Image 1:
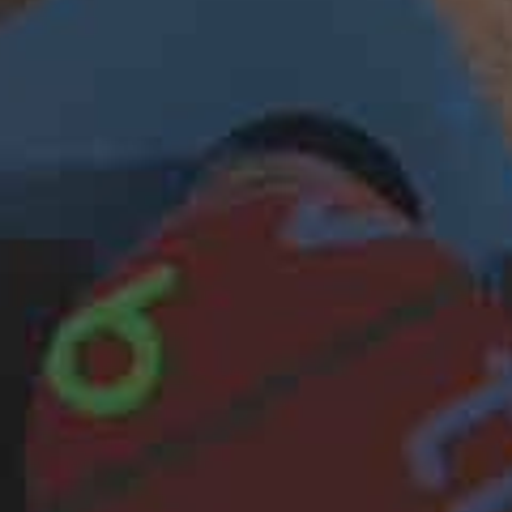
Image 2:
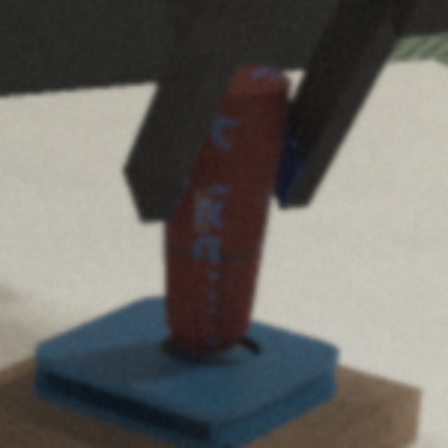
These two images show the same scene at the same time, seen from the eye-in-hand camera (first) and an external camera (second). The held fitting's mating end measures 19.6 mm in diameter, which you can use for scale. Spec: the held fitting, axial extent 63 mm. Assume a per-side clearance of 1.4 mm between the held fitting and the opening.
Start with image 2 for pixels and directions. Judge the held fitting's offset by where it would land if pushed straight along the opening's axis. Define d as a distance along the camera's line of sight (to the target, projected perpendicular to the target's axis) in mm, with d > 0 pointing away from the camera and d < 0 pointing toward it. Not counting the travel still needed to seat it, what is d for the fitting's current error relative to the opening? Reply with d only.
-1.4
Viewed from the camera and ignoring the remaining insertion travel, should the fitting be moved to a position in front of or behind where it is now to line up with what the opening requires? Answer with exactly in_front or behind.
behind
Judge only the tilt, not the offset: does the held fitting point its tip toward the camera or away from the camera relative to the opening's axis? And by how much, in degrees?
toward, 1°
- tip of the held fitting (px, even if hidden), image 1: (279, 249)
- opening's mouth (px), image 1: (297, 238)
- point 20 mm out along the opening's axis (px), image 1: (297, 284)
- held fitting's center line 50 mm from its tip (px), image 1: (286, 397)
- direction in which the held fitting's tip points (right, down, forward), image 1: [-0.01, -0.02, 1.00]
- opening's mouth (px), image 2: (210, 347)
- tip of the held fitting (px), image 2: (205, 343)
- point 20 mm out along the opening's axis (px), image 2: (215, 267)
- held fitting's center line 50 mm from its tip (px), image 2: (221, 135)
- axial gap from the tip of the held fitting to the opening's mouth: 1.6 mm
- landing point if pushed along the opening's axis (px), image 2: (205, 349)
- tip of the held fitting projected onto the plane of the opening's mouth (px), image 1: (279, 246)
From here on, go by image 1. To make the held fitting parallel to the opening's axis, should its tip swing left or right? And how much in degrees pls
right, 1°
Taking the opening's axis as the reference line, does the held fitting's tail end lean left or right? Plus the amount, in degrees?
right, 1°
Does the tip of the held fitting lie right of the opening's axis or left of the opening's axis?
left
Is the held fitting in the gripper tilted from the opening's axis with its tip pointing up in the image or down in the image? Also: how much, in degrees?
down, 1°
